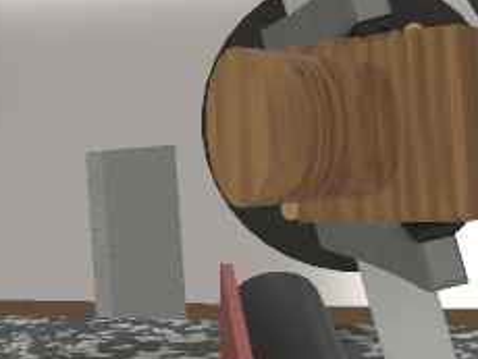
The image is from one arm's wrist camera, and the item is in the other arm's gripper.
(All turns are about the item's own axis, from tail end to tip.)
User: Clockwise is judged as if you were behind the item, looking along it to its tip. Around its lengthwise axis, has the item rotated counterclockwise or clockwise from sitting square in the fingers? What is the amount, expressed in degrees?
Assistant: 9.3 degrees counterclockwise
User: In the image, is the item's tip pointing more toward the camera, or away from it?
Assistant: toward
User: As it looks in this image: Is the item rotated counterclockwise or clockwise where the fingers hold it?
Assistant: clockwise
